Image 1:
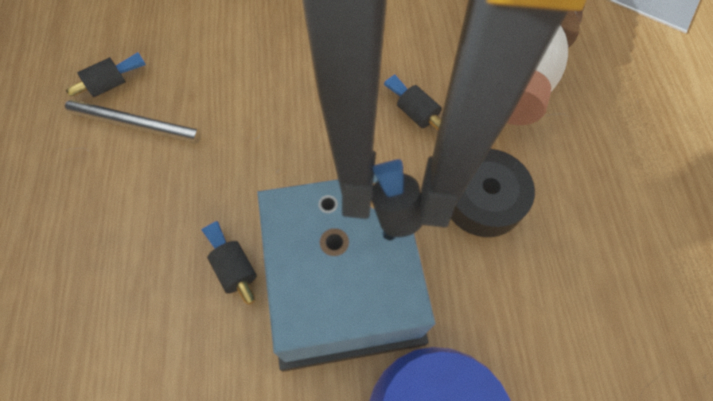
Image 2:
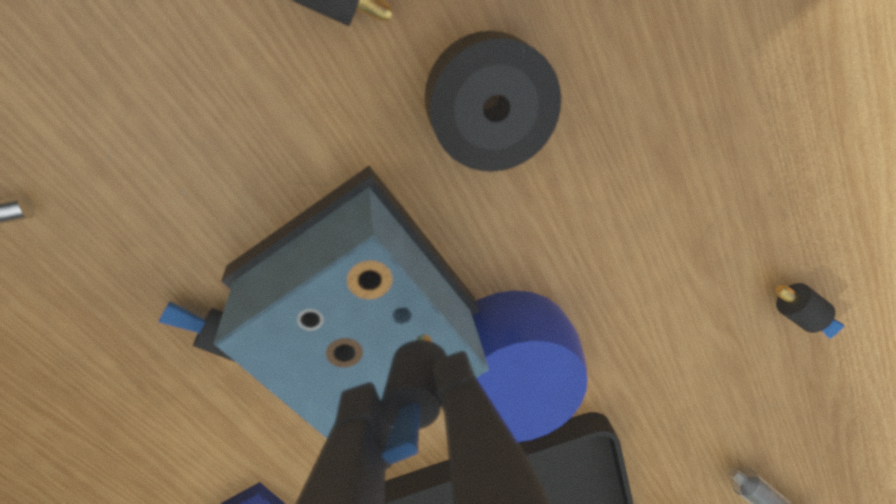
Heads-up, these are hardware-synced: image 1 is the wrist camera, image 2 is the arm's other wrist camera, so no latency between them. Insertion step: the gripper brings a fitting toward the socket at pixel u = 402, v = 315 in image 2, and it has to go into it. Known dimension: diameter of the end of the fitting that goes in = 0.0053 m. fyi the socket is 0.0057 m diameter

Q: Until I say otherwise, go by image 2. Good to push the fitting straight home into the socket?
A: No. Swing the fitting's back end 14.1 degrees right, pivoting on its tip. Move the fitting 5 mm left and 2 mm to the near side. Then slide it straight in.
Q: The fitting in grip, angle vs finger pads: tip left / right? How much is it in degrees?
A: Right, 12.9 degrees
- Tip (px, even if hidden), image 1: (405, 231)
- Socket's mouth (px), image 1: (389, 233)
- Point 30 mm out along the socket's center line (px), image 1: (397, 201)
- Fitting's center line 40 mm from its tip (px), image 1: (389, 171)
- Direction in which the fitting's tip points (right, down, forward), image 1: [0.20, 0.49, 0.85]
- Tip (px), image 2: (424, 339)
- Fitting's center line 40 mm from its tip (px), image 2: (401, 446)
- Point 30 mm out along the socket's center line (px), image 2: (412, 383)
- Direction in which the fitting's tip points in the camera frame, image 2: [0.10, -0.48, 0.87]
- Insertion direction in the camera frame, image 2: [-0.15, -0.48, 0.86]
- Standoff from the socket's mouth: 11 mm
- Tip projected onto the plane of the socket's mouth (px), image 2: (420, 317)
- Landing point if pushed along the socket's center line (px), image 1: (402, 241)
